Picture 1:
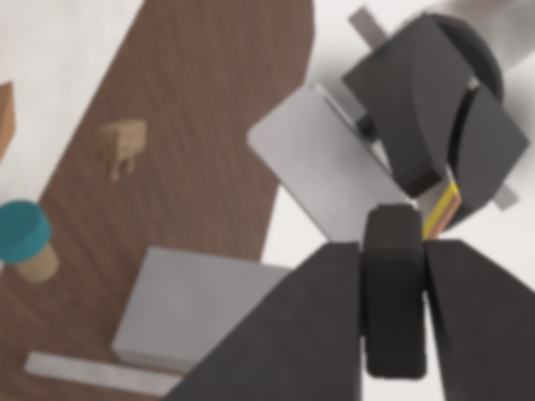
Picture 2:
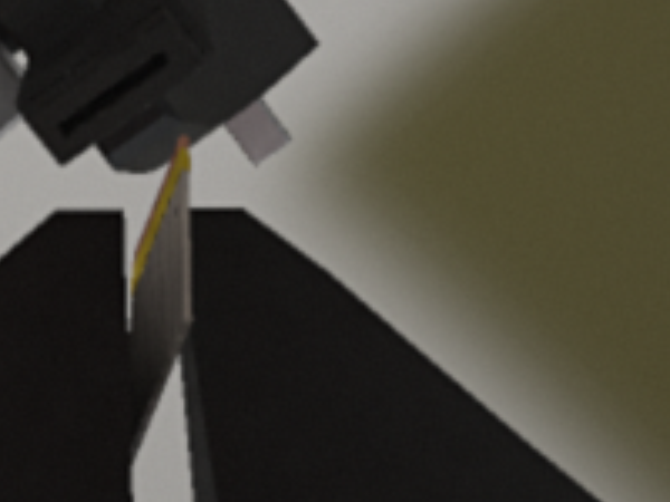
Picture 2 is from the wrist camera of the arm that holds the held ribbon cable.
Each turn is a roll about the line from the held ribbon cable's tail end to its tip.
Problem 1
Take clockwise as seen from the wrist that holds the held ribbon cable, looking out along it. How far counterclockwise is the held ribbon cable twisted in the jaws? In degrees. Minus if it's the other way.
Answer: -22
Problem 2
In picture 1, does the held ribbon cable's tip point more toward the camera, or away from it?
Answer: Toward
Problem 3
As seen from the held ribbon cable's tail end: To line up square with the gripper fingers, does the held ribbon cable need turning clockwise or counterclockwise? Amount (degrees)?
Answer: Counterclockwise, 22°
